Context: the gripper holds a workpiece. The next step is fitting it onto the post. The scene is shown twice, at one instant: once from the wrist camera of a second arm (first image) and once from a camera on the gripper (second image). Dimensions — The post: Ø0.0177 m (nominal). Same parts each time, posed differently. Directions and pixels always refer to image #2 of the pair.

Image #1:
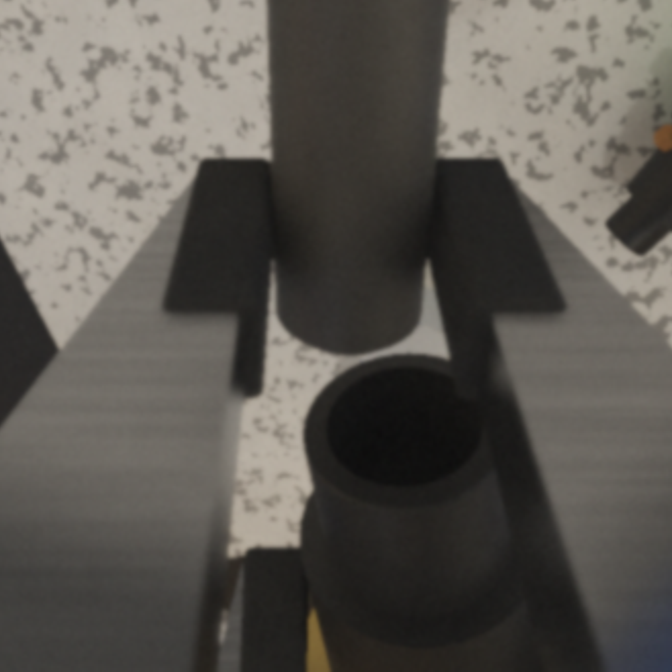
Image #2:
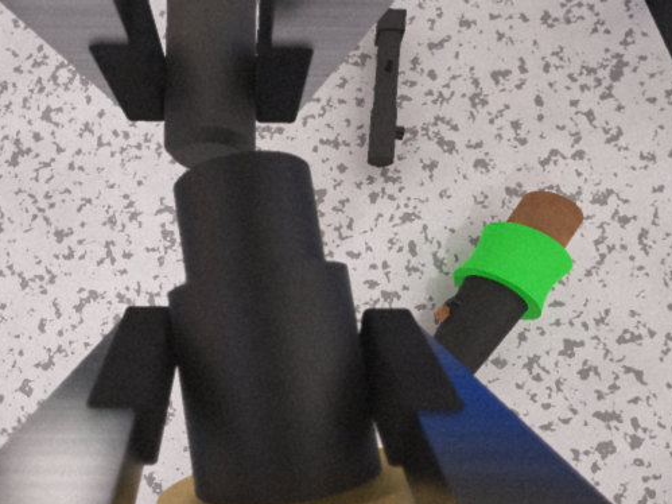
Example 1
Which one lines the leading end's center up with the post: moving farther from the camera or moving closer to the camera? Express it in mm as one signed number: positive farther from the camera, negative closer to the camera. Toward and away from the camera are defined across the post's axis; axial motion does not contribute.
9.2
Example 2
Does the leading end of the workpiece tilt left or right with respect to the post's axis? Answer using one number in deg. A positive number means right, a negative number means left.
-9
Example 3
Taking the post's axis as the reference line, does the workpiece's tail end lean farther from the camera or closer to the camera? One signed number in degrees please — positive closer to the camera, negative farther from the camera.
1
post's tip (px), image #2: (209, 158)
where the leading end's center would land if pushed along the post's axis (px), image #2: (241, 137)

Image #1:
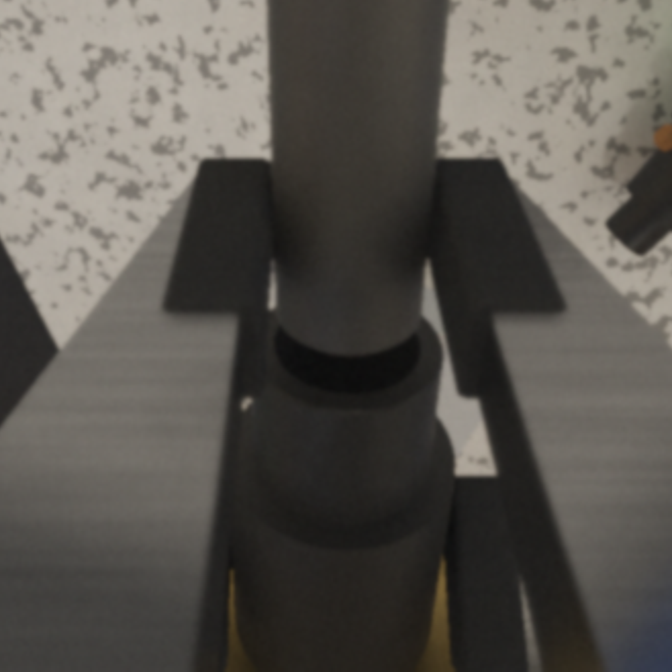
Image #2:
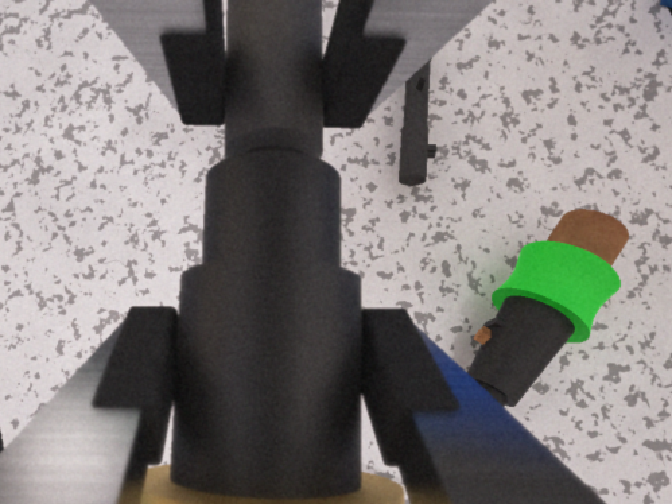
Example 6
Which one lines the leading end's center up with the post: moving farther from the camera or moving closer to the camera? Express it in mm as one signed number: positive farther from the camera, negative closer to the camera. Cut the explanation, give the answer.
0.2
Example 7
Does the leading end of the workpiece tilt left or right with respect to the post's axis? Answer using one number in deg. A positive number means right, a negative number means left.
1
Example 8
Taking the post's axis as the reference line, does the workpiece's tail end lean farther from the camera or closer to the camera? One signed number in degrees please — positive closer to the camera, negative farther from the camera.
1
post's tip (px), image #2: (273, 164)
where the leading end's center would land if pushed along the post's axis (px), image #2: (273, 163)
